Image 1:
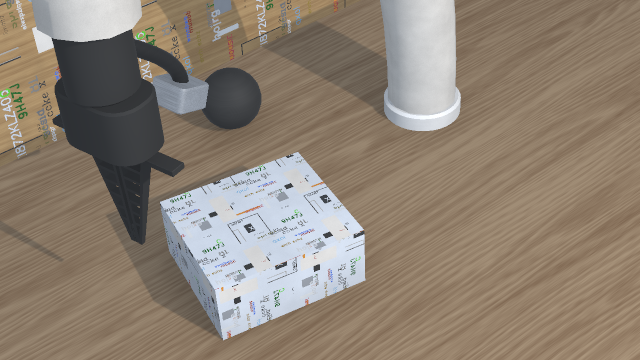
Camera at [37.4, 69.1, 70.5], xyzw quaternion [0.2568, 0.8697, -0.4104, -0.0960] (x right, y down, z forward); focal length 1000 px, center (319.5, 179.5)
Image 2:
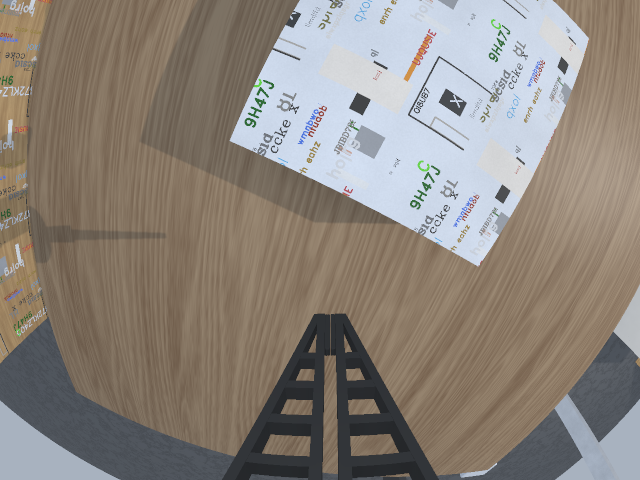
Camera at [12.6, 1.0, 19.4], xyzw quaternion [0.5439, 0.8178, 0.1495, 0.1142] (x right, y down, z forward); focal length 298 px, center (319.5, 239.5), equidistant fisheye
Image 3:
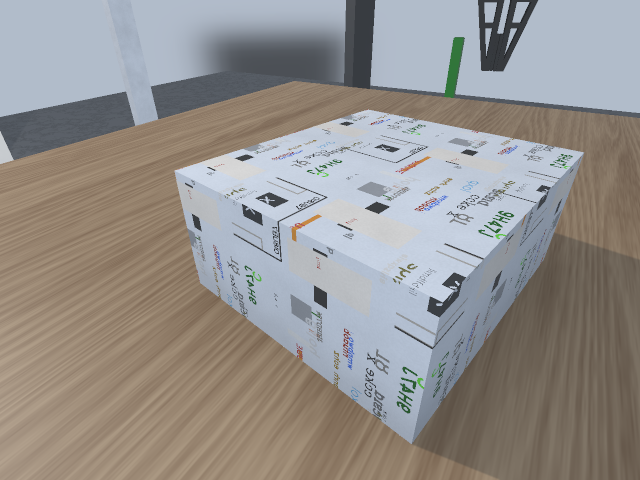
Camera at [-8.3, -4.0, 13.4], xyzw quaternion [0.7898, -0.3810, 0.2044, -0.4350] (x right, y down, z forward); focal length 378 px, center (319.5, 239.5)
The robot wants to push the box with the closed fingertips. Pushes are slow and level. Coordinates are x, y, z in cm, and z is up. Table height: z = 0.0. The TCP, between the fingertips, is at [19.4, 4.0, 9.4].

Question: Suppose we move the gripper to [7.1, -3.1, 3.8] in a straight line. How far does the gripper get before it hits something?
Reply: About 7.5 cm
